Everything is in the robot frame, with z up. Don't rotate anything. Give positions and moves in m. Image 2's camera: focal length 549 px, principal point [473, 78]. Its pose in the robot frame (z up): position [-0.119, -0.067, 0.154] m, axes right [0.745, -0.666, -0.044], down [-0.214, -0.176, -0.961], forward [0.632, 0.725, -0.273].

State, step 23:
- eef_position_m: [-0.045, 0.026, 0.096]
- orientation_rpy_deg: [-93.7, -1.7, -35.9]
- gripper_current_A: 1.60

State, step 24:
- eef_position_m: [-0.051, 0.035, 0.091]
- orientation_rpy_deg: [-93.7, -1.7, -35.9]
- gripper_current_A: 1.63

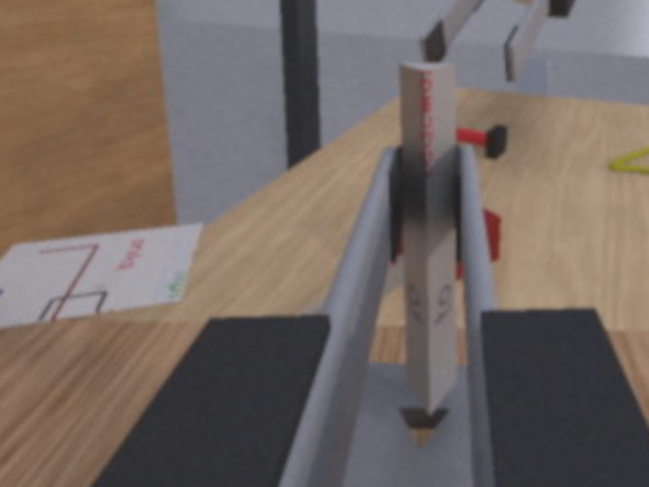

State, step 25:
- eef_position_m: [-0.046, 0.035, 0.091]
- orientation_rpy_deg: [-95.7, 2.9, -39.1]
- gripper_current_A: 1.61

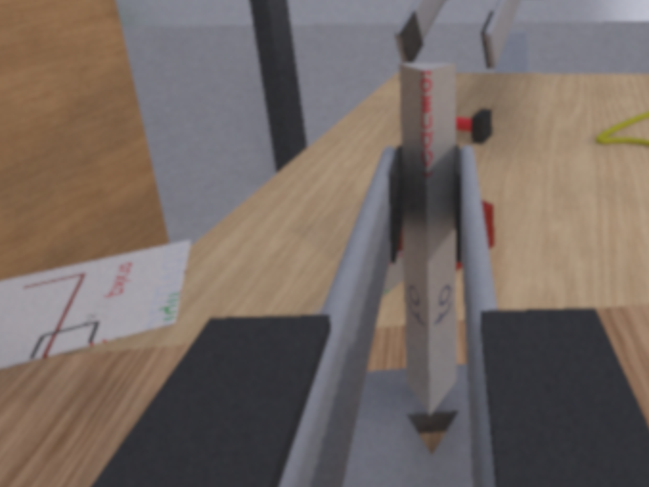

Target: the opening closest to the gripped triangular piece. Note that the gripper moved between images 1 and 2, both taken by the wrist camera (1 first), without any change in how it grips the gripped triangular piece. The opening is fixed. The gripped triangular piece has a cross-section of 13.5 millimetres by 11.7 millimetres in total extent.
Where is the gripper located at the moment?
[-0.046, 0.035, 0.091]
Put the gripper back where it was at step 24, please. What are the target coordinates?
[-0.051, 0.035, 0.091]
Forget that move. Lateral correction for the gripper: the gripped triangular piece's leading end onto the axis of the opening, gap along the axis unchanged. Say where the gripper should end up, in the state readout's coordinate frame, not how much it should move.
[-0.049, 0.031, 0.091]
